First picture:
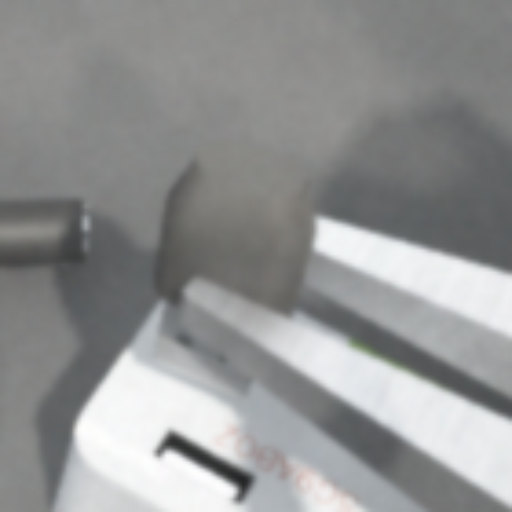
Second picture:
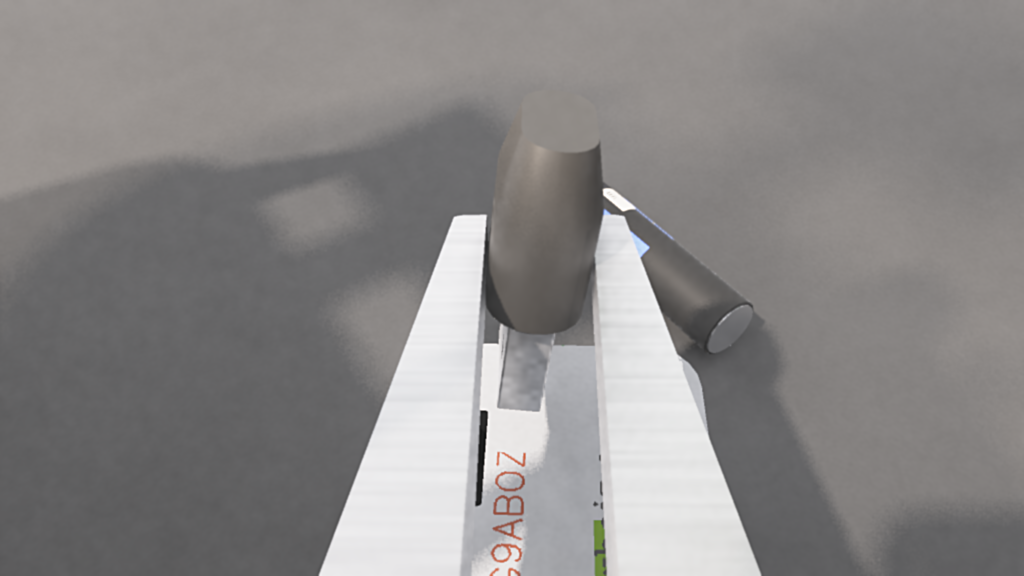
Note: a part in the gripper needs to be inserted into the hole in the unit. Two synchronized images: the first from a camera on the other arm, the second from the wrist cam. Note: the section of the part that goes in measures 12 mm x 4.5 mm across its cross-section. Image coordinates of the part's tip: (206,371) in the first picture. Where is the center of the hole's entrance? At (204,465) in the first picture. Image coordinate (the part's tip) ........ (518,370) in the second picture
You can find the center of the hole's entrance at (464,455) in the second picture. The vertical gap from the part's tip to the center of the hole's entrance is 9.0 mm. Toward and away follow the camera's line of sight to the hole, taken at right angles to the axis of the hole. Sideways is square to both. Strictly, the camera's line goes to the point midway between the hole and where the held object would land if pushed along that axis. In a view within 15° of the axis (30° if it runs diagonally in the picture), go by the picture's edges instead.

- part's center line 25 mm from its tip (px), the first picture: (243,205)
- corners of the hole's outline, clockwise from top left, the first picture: (169,426), (257,476), (240,506), (150,454)
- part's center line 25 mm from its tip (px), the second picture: (551,169)
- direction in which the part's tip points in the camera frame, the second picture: [-0.11, 0.77, 0.63]
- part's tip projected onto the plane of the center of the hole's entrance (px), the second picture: (520,417)
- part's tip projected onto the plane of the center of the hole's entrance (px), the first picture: (189,409)

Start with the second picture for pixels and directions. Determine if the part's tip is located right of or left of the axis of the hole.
right

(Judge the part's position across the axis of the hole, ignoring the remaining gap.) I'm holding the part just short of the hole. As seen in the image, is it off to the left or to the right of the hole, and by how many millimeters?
To the right, 6.7 mm

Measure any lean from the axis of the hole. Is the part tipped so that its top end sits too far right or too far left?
right

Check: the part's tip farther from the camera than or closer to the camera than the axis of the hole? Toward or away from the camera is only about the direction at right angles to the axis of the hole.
farther

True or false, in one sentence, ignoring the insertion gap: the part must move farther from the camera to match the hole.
False, it must not move farther from the camera.

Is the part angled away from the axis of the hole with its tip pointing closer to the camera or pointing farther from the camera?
closer

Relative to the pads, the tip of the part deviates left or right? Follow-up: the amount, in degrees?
left, 8 degrees

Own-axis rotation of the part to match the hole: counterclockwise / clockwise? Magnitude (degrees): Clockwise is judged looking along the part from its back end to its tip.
clockwise, 1 degree

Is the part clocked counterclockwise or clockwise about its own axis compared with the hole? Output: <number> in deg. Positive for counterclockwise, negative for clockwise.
1
